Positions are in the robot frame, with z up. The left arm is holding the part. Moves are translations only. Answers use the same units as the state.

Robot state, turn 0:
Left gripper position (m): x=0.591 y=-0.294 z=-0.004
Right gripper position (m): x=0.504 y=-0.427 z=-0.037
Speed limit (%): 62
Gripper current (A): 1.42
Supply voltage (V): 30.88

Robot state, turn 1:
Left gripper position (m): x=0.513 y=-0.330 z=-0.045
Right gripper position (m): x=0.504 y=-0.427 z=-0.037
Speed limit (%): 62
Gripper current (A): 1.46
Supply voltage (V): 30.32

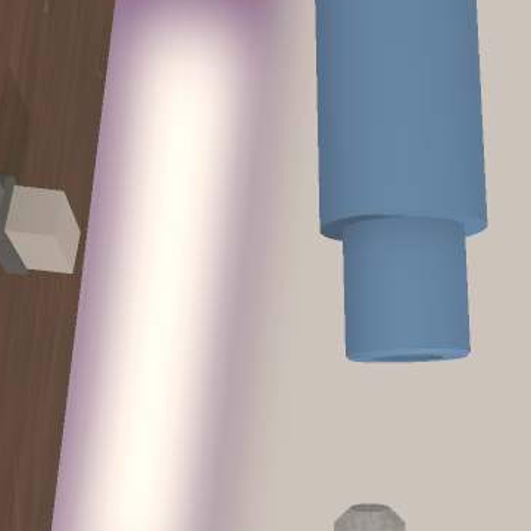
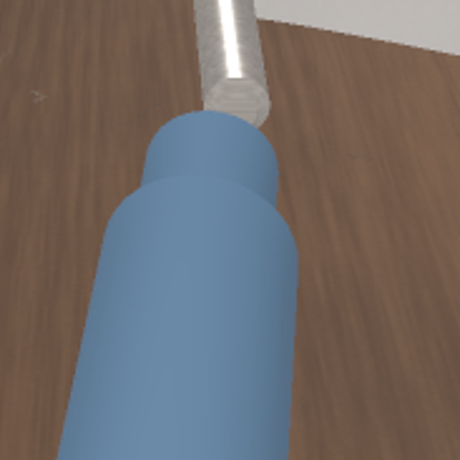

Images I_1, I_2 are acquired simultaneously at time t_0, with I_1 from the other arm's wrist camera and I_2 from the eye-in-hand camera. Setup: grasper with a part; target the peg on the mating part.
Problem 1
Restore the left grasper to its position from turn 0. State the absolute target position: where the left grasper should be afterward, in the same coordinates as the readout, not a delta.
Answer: x=0.591 y=-0.294 z=-0.004
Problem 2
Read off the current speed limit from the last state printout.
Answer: 62%
